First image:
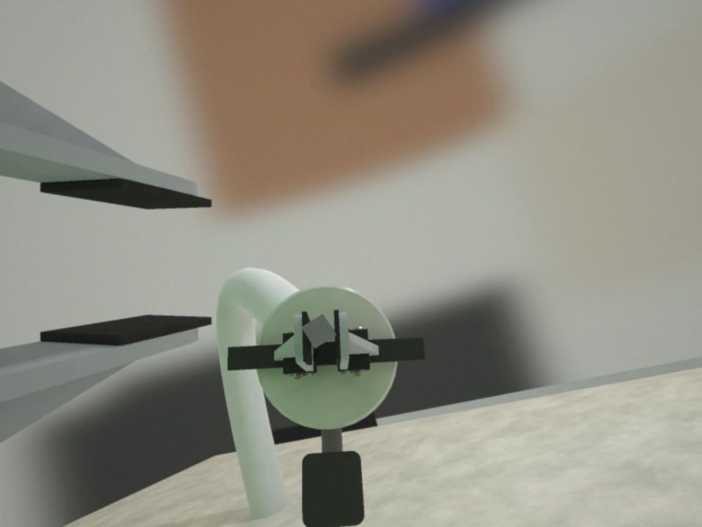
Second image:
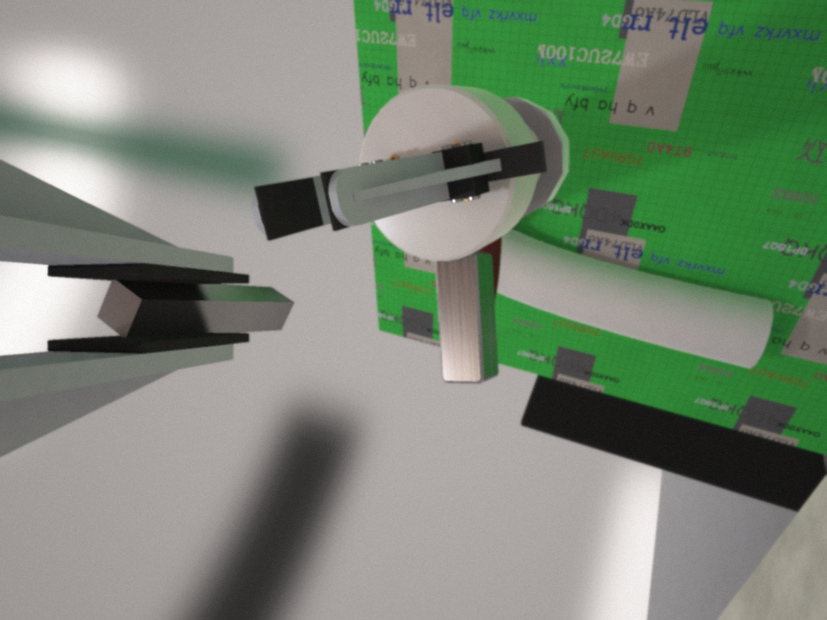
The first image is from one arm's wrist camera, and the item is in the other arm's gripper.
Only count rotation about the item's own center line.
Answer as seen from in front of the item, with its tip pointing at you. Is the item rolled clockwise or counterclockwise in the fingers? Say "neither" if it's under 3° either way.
counterclockwise
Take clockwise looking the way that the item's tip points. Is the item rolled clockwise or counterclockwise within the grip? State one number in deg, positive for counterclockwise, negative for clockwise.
-29
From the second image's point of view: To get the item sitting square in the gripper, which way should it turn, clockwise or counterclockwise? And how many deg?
counterclockwise, 29°
